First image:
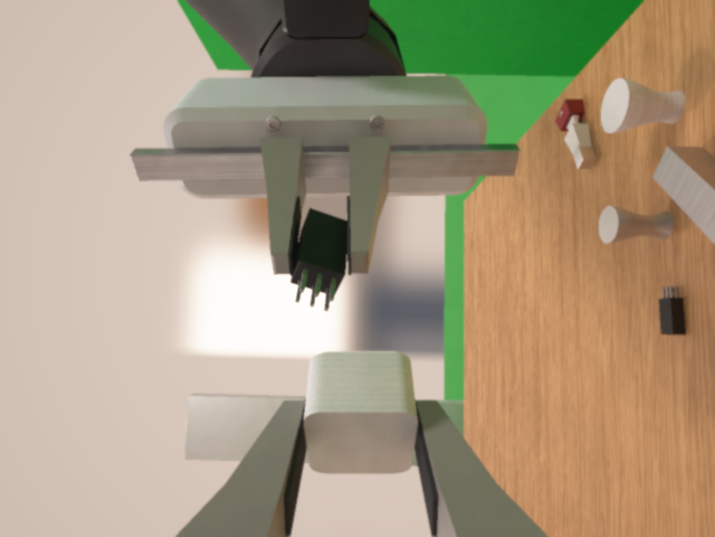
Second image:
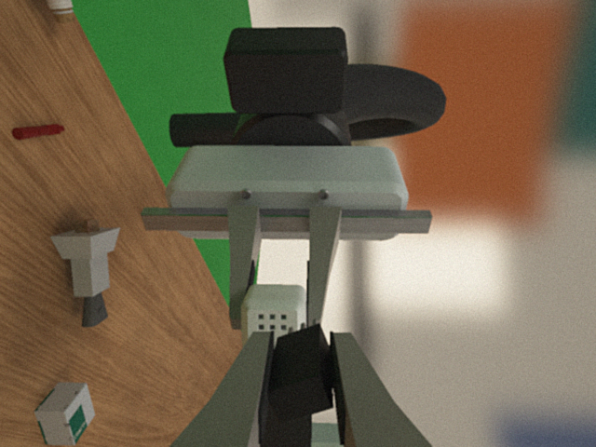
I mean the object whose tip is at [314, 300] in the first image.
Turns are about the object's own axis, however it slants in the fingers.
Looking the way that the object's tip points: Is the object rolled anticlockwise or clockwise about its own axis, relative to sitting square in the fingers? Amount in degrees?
22° anticlockwise

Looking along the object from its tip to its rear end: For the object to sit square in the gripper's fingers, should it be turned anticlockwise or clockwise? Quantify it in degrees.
22° anticlockwise

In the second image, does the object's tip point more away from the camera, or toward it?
Away

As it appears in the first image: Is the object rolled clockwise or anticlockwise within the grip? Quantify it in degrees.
22° clockwise

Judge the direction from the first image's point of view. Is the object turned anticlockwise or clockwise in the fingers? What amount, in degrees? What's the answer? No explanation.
22° clockwise
